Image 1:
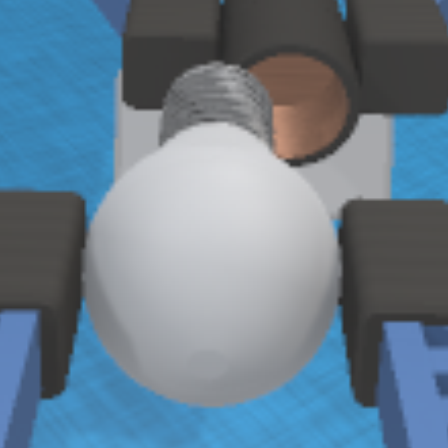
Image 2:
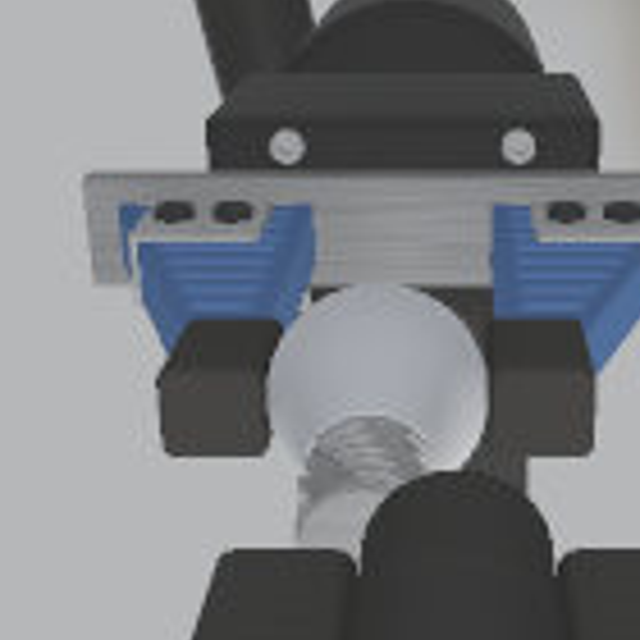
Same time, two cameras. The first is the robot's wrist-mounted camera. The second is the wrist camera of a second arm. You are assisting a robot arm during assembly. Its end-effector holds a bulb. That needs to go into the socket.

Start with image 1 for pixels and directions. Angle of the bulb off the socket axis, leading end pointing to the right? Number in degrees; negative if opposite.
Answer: 1
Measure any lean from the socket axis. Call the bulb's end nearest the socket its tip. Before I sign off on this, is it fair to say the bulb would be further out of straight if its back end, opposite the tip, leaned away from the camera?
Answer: Yes
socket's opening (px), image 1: (289, 107)
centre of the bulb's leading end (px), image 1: (217, 108)
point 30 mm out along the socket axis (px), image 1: (307, 279)
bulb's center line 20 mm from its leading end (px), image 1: (213, 226)
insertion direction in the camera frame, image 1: [0.02, -0.39, 0.92]
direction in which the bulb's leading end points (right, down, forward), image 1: [0.03, -0.45, 0.89]
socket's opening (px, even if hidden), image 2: (457, 551)
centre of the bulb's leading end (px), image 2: (363, 547)
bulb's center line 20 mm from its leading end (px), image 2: (375, 423)
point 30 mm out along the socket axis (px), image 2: (457, 395)
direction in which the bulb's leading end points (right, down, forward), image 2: [0.01, 0.44, -0.90]
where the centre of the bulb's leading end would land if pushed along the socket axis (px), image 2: (363, 551)
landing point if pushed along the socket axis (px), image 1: (218, 106)
